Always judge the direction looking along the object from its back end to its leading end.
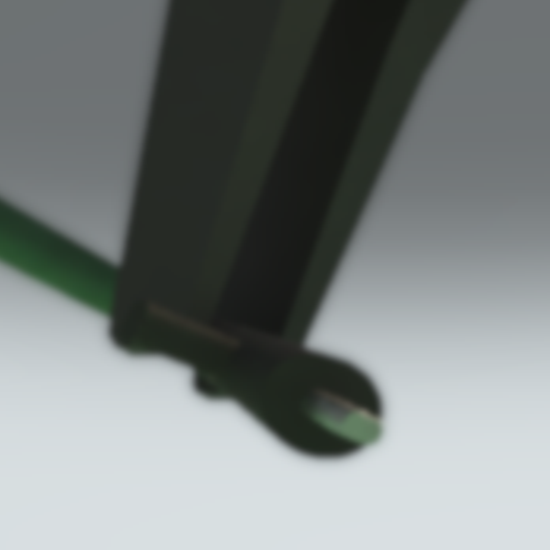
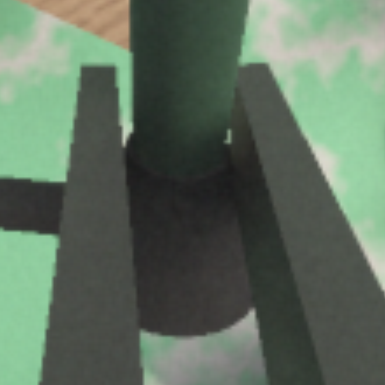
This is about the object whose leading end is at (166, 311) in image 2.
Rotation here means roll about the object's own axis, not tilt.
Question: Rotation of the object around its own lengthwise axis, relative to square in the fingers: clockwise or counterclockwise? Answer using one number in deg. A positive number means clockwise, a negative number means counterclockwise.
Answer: 6
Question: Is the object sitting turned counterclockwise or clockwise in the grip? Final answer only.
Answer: Clockwise
